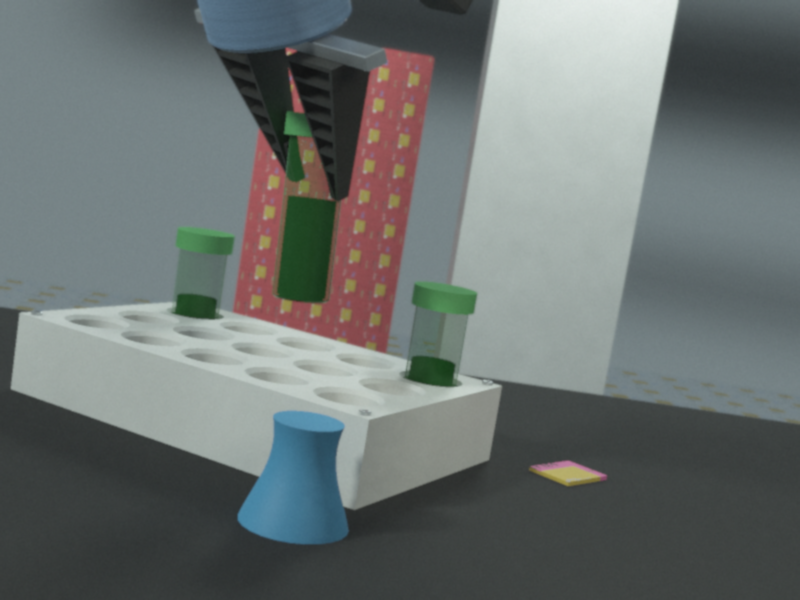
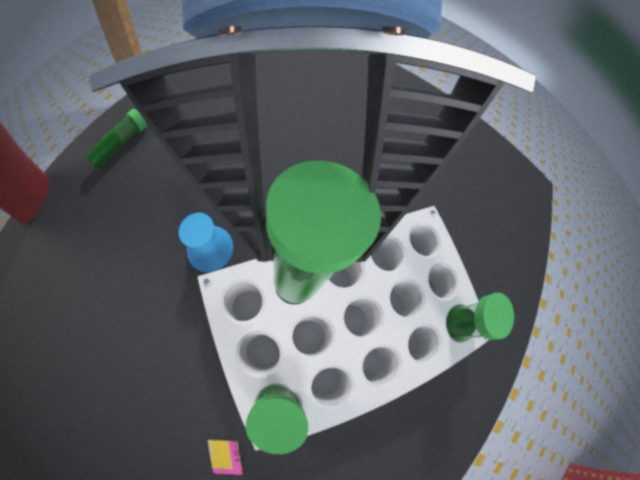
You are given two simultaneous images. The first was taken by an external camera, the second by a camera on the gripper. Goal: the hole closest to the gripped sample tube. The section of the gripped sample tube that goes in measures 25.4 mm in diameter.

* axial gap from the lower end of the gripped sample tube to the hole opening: 3.50 cm
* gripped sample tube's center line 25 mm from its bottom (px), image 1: (307, 242)
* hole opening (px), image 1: (279, 375)
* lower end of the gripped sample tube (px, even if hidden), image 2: (296, 280)
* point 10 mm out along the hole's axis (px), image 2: (295, 281)
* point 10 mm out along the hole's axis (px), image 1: (282, 353)

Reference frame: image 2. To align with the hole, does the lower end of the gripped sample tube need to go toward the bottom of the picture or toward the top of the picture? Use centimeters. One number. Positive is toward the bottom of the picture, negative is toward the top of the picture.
-0.50

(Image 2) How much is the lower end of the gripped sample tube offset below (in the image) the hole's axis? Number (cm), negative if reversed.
+0.50
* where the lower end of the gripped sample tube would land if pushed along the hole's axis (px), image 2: (294, 292)
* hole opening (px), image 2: (294, 284)
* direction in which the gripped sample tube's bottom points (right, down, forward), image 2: [-0.15, 0.36, 0.92]

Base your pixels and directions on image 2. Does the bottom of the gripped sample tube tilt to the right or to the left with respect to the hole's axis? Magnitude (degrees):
left, 2°

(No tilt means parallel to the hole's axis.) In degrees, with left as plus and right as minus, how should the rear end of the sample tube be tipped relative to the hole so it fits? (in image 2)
+2°
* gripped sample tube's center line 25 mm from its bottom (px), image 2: (301, 267)
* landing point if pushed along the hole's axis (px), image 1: (289, 375)
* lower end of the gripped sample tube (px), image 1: (300, 299)

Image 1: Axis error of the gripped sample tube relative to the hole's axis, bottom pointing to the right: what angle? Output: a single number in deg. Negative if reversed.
+2

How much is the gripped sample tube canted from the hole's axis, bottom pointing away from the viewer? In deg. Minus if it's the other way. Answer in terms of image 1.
-2

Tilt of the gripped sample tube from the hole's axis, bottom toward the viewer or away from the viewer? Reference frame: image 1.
toward

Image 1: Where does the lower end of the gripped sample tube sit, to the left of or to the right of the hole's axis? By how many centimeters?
right, 0.41 cm

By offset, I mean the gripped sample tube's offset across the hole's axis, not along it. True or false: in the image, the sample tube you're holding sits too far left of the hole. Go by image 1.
False
